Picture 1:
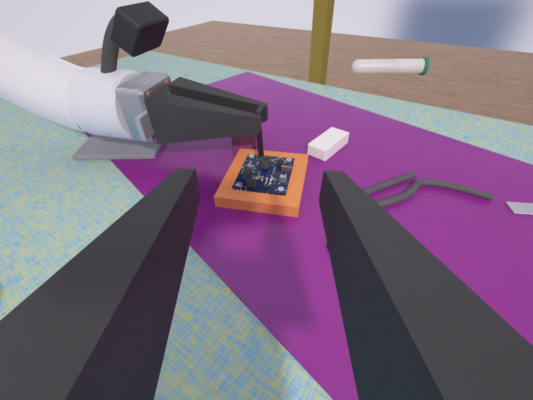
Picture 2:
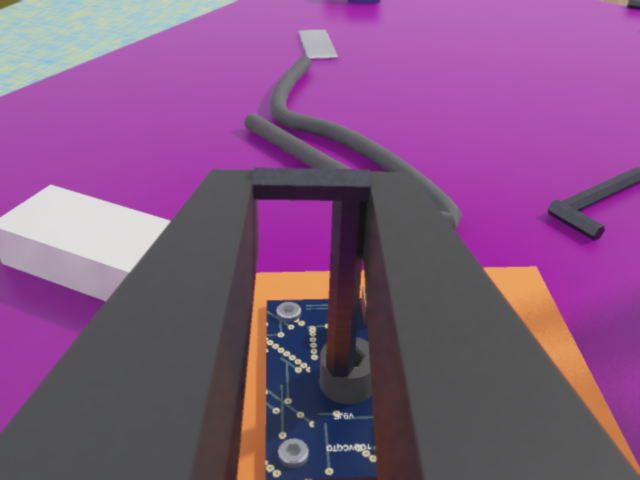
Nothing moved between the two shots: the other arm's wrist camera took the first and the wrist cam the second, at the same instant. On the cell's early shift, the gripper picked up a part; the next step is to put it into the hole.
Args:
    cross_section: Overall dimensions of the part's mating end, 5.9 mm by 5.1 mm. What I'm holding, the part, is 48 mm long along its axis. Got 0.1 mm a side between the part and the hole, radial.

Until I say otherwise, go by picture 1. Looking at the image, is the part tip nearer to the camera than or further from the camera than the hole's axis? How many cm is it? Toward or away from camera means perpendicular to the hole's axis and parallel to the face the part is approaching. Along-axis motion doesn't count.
further, 0.36 cm
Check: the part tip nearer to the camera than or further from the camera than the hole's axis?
further
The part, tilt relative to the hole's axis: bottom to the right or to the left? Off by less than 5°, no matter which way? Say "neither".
neither
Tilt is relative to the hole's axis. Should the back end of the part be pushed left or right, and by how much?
Right, 2°
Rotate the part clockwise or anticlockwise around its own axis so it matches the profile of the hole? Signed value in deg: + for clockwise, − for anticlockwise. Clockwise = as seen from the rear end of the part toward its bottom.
-3
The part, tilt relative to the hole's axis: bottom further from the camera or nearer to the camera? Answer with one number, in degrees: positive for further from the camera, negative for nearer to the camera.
-1
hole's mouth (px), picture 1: x=265, y=158
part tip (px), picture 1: x=261, y=155
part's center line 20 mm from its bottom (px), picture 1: x=259, y=138
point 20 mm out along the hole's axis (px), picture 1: x=264, y=141
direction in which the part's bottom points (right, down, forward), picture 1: [0.07, 0.76, 0.65]
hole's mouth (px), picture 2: x=349, y=356
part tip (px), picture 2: x=339, y=368
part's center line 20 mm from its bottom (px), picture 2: x=344, y=297
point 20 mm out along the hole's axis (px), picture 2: x=353, y=284
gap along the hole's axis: 0.17 cm
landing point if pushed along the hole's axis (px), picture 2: x=339, y=374
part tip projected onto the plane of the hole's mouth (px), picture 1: x=261, y=156
